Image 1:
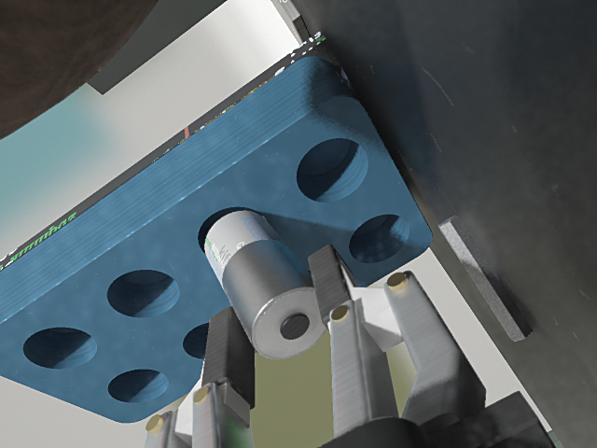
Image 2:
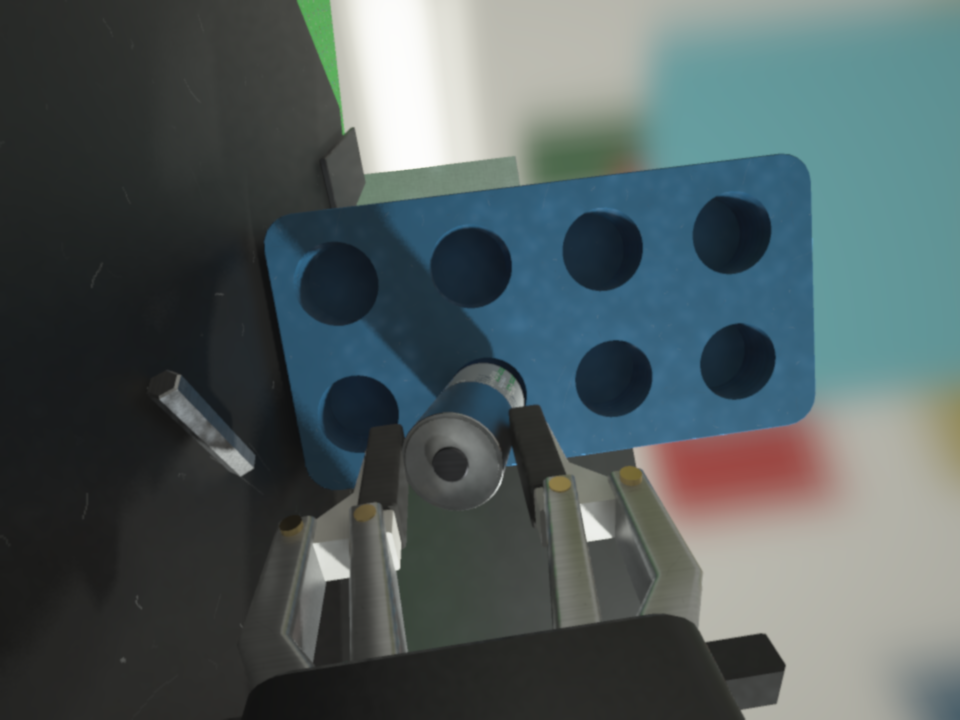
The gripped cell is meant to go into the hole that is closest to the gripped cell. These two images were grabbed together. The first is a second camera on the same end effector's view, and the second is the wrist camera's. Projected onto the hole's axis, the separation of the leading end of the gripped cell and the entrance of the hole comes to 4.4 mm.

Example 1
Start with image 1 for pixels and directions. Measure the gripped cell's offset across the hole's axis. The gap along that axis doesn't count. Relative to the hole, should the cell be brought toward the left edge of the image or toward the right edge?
It should be brought toward the left edge.
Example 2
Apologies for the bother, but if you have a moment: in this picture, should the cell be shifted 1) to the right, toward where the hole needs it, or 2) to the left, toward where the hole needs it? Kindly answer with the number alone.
2
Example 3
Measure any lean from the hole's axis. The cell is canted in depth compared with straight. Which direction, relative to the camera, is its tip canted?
Away from the camera
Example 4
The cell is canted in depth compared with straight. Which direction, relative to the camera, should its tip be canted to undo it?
Toward the camera
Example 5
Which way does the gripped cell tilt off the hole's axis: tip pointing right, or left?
Left
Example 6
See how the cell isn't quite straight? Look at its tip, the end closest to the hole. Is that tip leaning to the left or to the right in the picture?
Left
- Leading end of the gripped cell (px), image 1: (238, 241)
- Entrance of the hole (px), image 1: (234, 235)
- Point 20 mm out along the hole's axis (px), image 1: (242, 272)
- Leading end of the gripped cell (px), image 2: (485, 400)
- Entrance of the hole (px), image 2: (487, 396)
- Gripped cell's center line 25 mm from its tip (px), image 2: (470, 427)
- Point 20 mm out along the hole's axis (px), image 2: (492, 412)
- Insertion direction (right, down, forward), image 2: [-0.06, -0.16, 0.99]
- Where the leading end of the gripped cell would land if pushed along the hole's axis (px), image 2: (484, 397)
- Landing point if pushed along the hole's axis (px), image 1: (236, 234)
